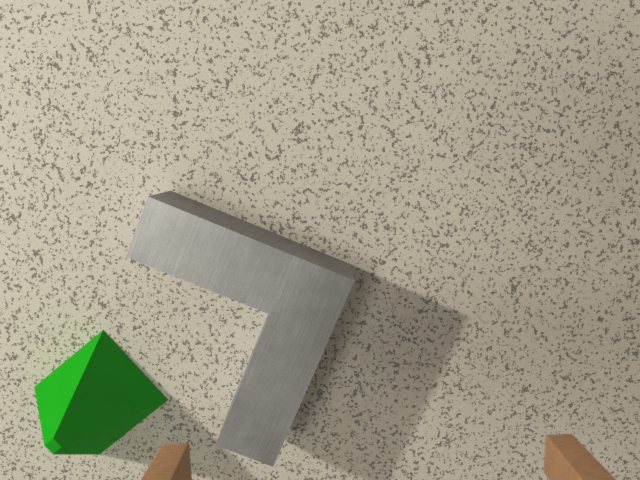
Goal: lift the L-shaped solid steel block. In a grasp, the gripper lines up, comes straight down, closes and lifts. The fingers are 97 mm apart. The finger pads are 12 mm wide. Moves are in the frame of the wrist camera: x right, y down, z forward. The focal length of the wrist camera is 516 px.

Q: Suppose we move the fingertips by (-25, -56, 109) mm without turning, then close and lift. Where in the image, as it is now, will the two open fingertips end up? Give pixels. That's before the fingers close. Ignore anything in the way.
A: (196, 249) and (395, 244)

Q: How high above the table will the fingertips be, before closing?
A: 15 mm

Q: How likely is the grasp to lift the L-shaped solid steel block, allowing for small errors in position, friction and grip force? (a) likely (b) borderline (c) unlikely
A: c
